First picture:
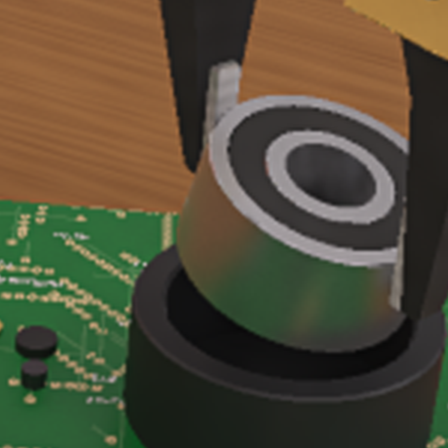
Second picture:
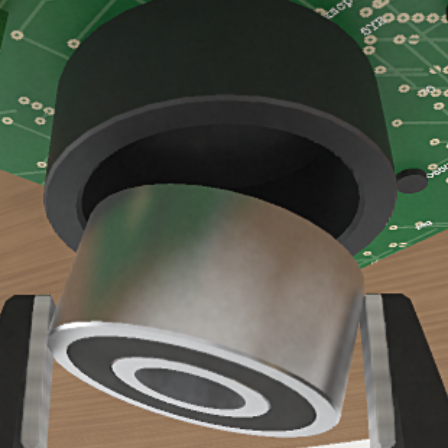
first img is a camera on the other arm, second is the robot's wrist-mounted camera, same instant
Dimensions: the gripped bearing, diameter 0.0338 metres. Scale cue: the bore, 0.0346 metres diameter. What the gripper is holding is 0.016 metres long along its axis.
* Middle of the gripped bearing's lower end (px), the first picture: (294, 260)
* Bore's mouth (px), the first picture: (290, 305)
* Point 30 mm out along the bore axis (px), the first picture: (315, 112)
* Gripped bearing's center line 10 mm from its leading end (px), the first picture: (317, 206)
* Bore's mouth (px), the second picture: (221, 215)
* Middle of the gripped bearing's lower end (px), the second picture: (224, 266)
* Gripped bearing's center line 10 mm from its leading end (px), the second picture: (202, 342)
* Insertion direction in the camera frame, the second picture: [0.00, -0.92, 0.39]
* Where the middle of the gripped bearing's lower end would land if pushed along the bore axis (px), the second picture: (222, 215)
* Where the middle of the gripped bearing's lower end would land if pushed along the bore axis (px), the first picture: (288, 305)
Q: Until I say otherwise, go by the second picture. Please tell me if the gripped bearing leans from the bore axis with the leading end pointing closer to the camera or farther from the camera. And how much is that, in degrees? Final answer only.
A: 1° closer
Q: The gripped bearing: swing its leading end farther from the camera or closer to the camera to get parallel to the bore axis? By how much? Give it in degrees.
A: 1° farther
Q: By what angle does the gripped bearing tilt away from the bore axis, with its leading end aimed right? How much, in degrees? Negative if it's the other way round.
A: 15
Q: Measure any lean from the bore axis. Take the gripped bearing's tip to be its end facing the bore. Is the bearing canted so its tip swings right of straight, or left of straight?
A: Right
